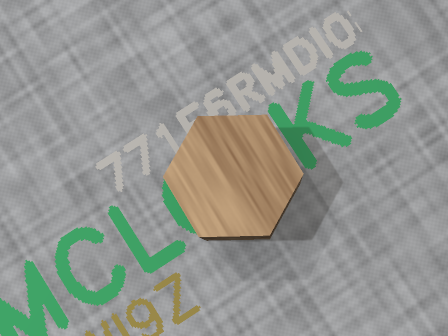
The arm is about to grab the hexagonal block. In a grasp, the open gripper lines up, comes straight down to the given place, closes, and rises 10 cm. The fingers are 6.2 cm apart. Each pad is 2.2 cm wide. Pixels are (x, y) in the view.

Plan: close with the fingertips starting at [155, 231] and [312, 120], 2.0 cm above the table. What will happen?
It's held firmly, and lifts cleanly.
